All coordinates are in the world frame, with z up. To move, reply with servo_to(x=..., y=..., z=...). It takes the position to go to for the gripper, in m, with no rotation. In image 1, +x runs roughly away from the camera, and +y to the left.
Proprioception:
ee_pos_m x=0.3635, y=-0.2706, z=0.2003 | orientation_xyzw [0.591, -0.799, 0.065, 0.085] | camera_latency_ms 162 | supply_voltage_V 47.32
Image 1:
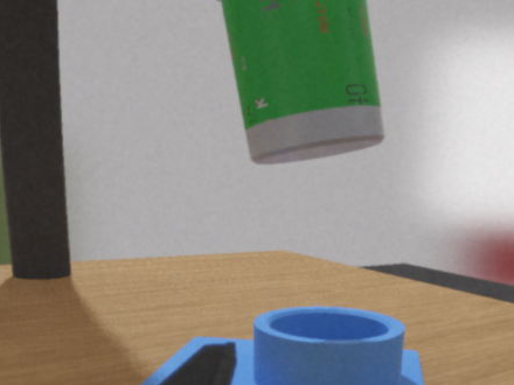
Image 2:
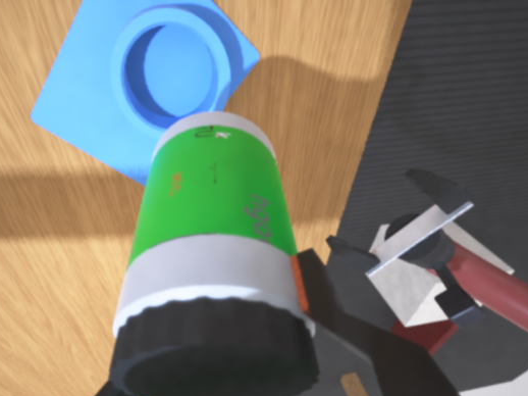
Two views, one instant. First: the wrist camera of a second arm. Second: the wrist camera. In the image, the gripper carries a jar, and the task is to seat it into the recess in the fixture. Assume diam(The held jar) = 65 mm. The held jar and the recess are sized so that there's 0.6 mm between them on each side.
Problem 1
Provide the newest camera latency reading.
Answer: 162 ms

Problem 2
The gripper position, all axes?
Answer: x=0.3635, y=-0.2706, z=0.2003

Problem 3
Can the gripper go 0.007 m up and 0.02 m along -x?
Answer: servo_to(x=0.3435, y=-0.2706, z=0.2073)
